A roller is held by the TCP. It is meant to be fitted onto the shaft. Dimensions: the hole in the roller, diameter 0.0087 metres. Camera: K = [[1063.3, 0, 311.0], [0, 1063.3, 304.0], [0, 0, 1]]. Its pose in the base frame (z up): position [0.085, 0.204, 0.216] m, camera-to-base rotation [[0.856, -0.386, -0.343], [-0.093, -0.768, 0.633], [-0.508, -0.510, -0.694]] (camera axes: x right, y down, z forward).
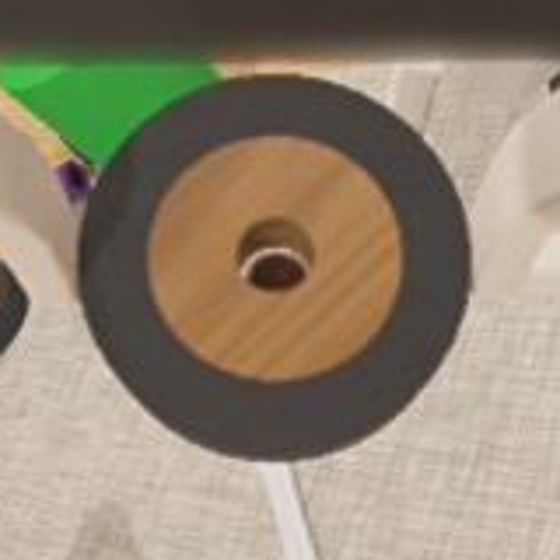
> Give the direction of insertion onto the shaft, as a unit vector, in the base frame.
[-0.45, 0.44, -0.78]

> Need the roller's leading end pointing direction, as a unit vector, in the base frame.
[-0.45, 0.43, -0.78]
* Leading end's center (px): x=275, y=282
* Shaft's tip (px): x=276, y=281
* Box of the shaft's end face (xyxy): [249, 255, 303, 307]
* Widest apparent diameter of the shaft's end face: 55 px
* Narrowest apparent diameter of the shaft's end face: 53 px
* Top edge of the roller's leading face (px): x=277, y=115
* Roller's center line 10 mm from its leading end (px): x=275, y=259
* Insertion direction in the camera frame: [-0.03, 0.23, 0.97]

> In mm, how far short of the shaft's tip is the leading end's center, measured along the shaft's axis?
Unclear from nearly end-on: about 0 to 12 mm. A side view would settle it.
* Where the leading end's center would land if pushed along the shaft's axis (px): x=275, y=283
